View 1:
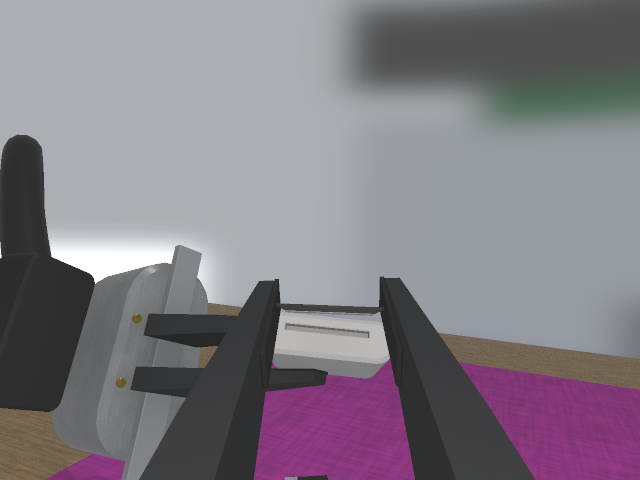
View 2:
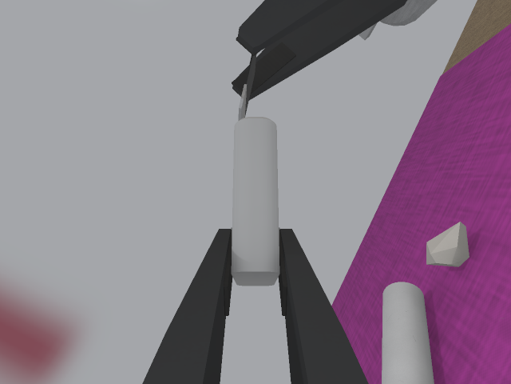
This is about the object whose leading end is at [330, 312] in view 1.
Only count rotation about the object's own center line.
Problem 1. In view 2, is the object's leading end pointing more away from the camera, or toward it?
Toward
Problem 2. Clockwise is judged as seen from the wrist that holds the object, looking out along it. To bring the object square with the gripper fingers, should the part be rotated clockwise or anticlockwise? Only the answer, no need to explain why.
Anticlockwise
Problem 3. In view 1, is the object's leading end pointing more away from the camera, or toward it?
Away
